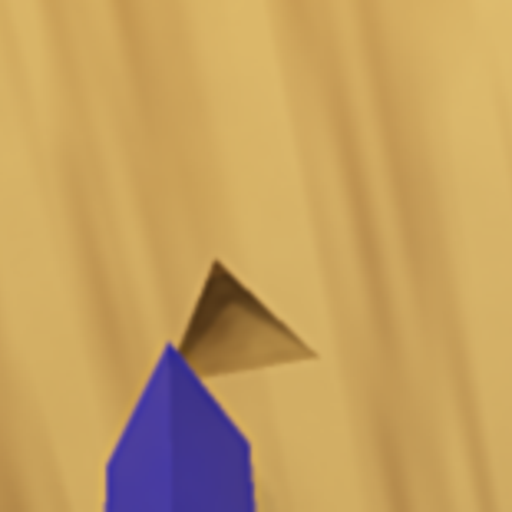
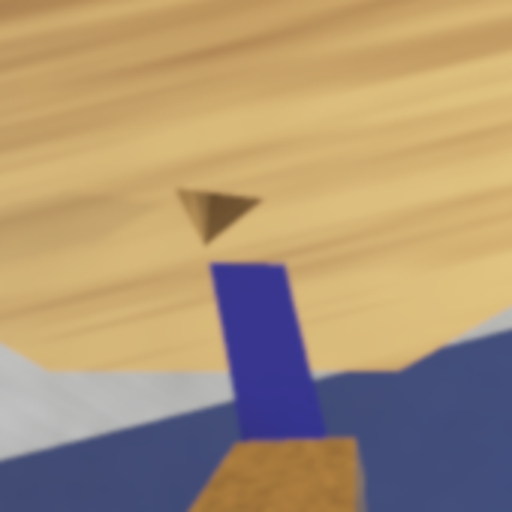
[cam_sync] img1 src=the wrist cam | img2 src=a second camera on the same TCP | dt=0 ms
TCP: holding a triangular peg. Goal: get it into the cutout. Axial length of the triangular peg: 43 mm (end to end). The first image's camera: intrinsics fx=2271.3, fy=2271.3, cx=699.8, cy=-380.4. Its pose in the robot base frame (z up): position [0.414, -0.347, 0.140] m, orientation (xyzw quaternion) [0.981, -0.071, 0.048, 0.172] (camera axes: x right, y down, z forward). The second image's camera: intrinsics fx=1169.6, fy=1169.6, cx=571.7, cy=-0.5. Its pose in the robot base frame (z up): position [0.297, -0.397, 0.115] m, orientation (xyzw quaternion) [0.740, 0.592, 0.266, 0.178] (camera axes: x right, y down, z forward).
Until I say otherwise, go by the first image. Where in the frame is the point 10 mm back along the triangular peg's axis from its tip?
(177, 501)

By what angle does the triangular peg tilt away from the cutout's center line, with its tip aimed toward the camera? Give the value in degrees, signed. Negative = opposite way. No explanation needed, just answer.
-11

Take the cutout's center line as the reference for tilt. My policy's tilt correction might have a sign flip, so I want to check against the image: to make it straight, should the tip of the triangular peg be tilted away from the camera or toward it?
The tip should be tilted toward the camera.

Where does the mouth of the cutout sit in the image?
(232, 334)

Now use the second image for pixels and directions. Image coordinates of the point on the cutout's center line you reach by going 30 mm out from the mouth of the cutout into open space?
(194, 447)

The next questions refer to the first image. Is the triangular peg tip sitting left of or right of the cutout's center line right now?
left

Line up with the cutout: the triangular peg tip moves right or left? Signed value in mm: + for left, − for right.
-2.8

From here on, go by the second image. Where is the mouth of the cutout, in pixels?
(214, 211)

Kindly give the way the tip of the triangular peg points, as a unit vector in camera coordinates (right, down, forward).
[-0.36, -0.64, 0.68]

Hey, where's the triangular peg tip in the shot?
(239, 273)

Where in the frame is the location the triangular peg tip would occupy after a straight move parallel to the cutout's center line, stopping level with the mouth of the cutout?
(244, 192)

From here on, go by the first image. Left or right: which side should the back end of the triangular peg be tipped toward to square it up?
Left

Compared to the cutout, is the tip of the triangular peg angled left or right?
Left.

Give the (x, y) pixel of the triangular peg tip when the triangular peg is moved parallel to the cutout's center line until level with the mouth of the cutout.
(193, 287)

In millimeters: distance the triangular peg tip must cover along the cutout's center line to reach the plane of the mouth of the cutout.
11.8 mm

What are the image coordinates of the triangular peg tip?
(175, 411)

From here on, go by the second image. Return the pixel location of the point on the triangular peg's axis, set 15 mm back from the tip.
(265, 399)

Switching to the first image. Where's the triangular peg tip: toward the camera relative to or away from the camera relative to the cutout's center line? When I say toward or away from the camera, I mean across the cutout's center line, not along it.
toward

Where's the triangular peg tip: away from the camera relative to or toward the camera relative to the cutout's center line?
toward

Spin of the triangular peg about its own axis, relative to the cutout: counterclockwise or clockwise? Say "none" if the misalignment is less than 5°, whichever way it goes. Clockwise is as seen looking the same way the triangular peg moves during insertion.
clockwise

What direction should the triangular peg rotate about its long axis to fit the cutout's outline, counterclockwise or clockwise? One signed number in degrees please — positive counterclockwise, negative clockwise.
6
